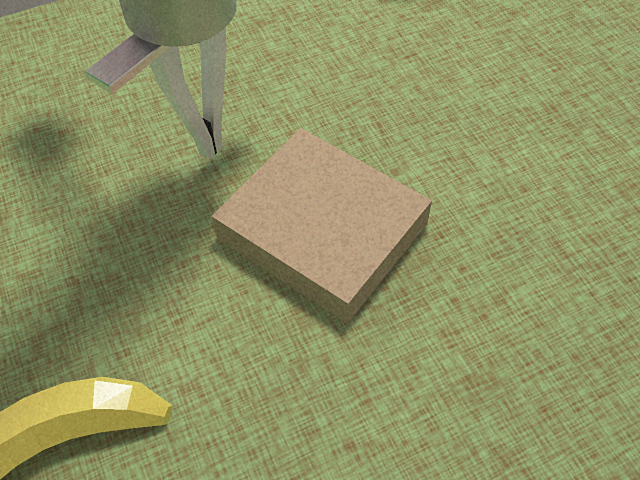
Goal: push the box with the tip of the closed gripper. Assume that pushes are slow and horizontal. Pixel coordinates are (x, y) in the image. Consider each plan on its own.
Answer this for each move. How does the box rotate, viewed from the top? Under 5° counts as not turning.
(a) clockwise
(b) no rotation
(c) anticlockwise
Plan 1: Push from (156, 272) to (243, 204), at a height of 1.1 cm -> a
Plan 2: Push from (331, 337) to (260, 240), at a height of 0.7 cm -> a
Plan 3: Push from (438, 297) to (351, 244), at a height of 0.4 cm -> b
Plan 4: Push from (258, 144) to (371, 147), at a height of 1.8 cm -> a
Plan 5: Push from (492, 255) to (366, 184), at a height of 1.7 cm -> c
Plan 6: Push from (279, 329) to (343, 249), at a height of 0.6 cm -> c
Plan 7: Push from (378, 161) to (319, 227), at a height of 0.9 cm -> b
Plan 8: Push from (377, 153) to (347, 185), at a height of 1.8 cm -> b
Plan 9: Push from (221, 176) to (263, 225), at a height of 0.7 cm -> c
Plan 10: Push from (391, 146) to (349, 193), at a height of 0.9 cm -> b
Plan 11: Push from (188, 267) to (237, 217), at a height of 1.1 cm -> a
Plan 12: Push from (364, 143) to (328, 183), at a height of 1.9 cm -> c
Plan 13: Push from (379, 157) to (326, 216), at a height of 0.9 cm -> b
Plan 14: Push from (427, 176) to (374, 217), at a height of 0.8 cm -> a
